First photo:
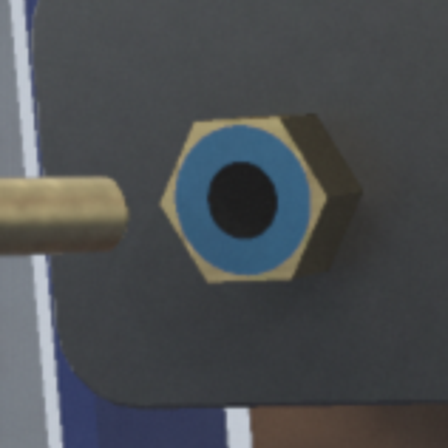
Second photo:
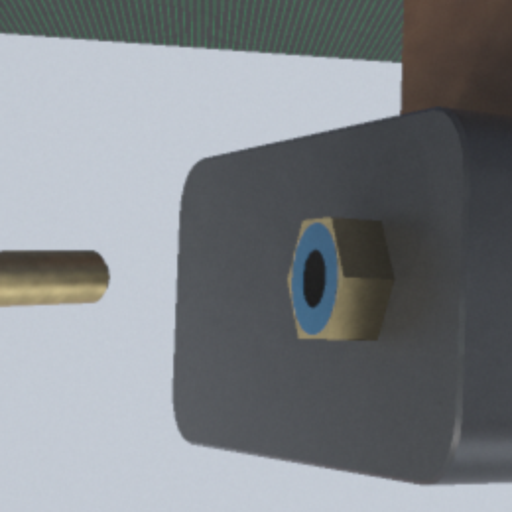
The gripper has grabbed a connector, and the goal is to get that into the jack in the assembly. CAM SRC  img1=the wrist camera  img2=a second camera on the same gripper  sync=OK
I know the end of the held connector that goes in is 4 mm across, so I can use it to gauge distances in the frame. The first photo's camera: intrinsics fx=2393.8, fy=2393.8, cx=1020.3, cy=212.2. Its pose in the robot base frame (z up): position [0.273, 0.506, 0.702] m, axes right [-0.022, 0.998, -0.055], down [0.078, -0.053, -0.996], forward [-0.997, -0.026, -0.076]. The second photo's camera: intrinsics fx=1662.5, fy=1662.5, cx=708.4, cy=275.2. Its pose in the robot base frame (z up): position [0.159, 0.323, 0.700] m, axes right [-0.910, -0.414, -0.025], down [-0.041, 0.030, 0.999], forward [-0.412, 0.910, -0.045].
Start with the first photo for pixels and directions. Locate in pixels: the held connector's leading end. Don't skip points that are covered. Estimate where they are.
(112, 214)
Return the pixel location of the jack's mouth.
(242, 200)
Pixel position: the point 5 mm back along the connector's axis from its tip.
(26, 216)
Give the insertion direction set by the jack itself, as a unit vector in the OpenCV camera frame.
[0.23, -0.09, 0.97]
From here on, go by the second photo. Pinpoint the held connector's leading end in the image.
(98, 276)
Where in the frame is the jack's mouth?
(314, 278)
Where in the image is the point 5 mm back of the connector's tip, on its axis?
(38, 277)
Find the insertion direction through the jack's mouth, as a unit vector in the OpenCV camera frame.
[0.80, 0.05, 0.59]
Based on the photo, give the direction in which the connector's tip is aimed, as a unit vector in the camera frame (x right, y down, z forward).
[0.55, -0.02, 0.83]
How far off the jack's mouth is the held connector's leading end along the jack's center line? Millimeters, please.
16 mm
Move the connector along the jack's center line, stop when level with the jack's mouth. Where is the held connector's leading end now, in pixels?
(303, 285)
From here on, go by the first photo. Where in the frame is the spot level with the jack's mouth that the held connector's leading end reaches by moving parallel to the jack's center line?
(275, 190)
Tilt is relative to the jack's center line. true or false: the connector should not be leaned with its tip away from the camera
false
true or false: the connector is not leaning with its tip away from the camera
true
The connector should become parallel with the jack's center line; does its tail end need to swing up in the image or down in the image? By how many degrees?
down, 6°
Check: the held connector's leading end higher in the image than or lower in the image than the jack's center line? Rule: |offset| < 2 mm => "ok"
ok
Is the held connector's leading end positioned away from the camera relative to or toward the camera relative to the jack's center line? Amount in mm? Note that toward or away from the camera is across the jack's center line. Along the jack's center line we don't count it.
toward, 2 mm
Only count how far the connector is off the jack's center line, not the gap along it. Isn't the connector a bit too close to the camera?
Yes
